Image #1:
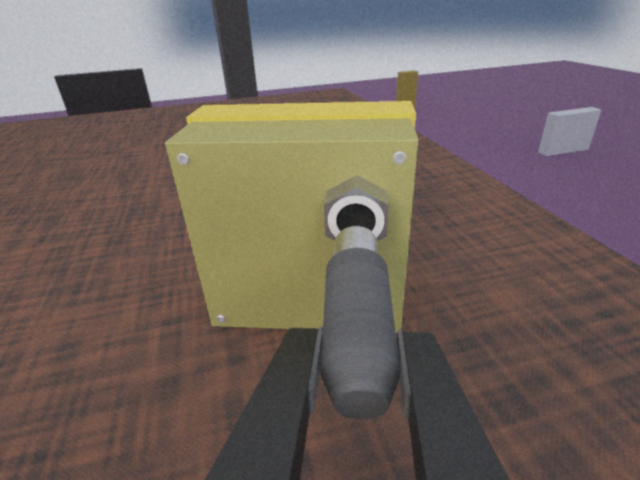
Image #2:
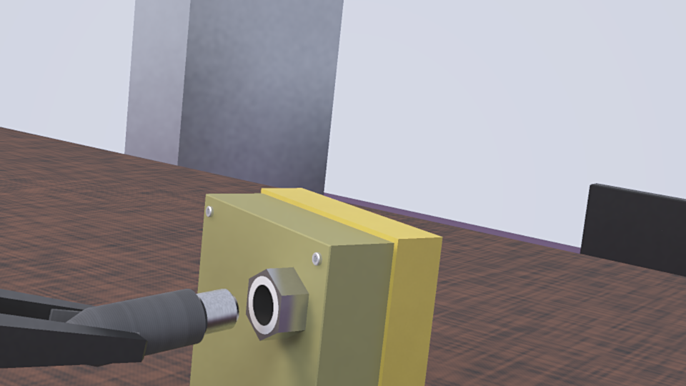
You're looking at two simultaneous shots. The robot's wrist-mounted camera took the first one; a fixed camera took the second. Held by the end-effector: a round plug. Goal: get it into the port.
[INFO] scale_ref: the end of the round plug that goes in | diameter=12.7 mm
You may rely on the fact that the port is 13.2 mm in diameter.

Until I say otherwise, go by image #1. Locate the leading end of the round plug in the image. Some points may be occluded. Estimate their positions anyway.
(355, 239)
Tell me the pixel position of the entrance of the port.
(355, 221)
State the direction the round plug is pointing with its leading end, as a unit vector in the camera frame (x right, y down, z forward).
[0.05, -0.62, 0.78]
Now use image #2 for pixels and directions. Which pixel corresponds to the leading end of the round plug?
(231, 307)
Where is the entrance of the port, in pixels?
(263, 305)
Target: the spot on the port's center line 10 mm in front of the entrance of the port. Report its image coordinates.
(235, 307)
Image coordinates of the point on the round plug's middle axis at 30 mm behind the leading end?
(143, 326)
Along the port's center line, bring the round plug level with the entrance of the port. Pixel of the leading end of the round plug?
(263, 305)
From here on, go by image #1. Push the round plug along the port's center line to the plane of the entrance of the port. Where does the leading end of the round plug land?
(356, 221)
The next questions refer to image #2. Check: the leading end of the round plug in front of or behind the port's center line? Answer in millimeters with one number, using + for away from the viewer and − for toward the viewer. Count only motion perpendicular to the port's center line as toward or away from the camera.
-0.1
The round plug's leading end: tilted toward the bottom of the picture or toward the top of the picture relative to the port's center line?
up
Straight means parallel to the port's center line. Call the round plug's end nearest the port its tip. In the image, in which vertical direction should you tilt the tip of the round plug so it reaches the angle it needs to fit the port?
Down
